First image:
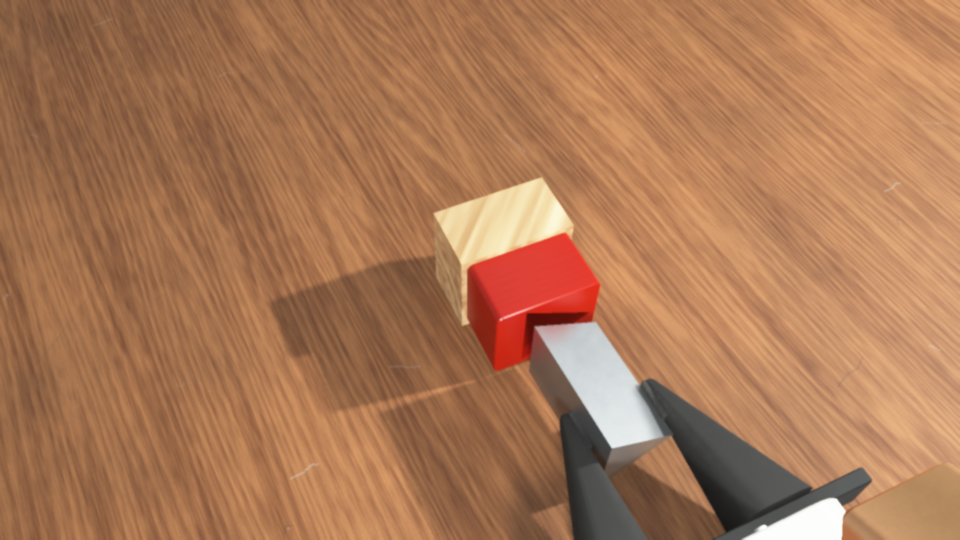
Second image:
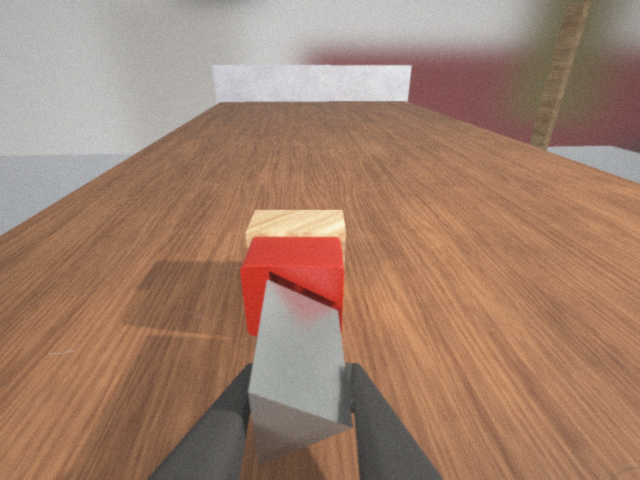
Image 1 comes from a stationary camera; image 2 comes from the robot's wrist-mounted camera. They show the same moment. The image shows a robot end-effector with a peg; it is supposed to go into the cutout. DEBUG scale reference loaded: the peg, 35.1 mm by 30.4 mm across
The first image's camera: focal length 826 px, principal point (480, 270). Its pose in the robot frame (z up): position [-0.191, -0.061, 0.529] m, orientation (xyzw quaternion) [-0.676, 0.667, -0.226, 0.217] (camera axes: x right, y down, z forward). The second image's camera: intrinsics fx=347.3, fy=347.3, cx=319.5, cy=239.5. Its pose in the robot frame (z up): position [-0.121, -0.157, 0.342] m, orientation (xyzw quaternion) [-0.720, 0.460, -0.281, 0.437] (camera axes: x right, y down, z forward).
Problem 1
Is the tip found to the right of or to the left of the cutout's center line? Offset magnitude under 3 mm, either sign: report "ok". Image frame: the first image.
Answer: ok

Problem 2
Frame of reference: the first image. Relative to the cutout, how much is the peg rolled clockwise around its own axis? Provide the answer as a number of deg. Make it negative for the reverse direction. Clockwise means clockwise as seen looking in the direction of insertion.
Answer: 0

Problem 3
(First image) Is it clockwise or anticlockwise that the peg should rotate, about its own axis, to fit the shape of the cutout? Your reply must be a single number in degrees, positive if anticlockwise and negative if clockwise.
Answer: 0

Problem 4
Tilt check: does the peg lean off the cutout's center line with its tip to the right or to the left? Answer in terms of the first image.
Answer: left

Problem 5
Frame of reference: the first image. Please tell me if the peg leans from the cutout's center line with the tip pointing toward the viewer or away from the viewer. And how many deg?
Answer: 1 deg toward

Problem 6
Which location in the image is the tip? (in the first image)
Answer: (553, 340)

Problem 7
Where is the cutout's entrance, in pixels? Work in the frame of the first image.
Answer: (546, 328)

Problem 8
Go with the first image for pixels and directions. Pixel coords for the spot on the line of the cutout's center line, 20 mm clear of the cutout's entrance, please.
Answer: (569, 367)

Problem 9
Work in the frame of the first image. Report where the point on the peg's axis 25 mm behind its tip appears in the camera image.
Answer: (585, 389)

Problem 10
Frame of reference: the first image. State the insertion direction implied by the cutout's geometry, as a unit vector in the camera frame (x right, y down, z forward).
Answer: [-0.41, -0.74, 0.54]

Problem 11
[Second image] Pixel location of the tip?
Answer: (292, 311)

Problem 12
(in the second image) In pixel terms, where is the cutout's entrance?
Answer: (293, 303)

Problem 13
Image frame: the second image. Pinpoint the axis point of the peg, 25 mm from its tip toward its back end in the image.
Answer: (290, 353)

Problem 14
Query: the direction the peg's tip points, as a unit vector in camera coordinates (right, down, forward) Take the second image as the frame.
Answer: [-0.04, -0.46, 0.89]

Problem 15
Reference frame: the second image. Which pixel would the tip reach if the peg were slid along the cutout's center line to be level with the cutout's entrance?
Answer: (293, 303)

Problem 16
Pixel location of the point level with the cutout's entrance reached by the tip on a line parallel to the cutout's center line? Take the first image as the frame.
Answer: (546, 328)
